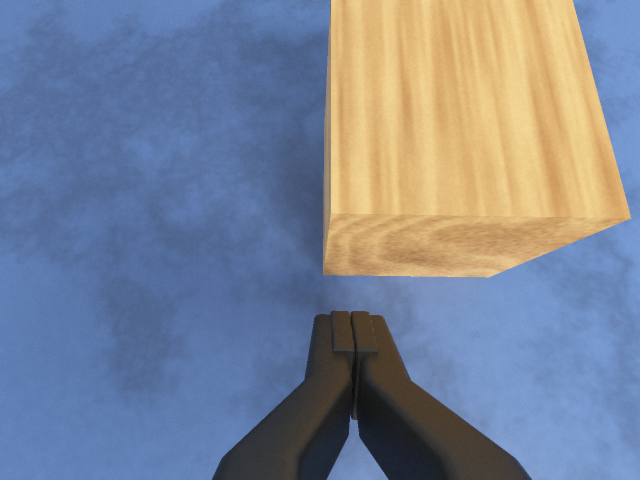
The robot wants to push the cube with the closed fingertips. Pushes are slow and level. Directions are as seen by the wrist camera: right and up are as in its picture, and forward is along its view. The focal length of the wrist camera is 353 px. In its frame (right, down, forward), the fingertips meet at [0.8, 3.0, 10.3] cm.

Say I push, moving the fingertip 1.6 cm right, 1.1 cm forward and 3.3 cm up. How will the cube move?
It slides along with almost no turn.
